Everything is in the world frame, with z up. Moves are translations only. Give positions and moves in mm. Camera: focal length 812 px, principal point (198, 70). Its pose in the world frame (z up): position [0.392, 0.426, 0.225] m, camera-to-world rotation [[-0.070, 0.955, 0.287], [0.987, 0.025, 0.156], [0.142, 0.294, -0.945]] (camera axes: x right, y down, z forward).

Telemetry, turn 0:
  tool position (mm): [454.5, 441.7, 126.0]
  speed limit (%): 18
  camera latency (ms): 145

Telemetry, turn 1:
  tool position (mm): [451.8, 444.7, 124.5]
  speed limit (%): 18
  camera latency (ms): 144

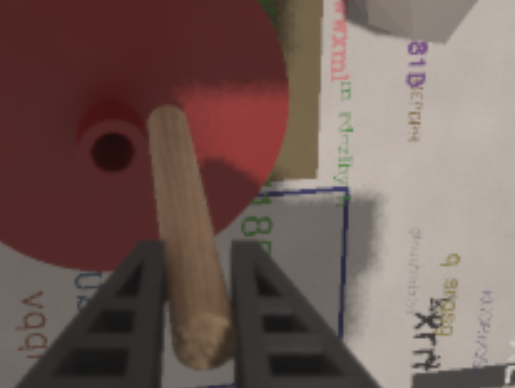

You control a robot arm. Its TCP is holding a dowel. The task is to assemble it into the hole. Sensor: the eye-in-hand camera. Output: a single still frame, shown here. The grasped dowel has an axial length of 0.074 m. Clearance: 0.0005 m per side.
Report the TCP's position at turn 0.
[454.5, 441.7, 126.0]
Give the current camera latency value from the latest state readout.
144 ms
